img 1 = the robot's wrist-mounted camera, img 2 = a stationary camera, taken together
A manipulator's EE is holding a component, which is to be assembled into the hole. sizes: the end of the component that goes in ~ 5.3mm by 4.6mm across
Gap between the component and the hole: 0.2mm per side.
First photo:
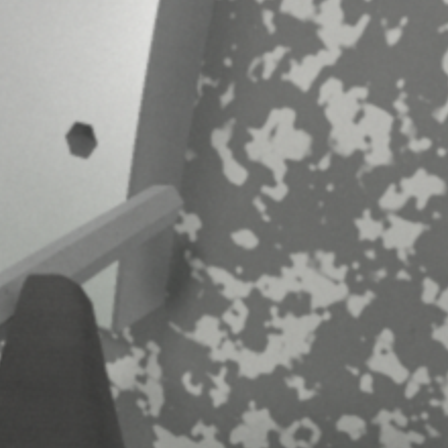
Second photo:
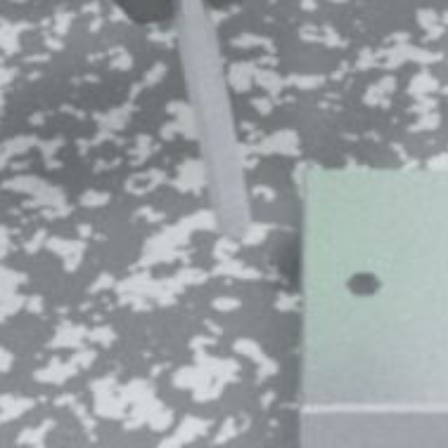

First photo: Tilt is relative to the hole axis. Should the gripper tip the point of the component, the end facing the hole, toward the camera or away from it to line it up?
Toward the camera
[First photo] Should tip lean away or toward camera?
toward
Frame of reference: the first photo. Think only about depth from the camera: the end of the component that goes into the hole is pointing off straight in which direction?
Away from the camera
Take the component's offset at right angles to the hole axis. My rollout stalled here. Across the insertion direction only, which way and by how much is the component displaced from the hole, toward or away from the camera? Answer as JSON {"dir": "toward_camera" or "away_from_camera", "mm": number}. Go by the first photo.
{"dir": "toward_camera", "mm": 15}
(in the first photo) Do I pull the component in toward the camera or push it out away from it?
Push it out away from the camera, 15 mm.
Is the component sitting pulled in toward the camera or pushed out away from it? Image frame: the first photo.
Pulled in toward the camera, 15 mm.
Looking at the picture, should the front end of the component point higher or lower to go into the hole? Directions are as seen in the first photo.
lower
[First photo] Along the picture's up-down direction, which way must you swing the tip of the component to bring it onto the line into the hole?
Downward
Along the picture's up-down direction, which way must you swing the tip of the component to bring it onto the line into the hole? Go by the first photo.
Downward
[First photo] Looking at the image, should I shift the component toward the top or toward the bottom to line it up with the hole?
Shift it toward the top of the image.
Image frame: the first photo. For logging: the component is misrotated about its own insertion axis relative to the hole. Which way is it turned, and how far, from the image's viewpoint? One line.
counterclockwise 14 degrees
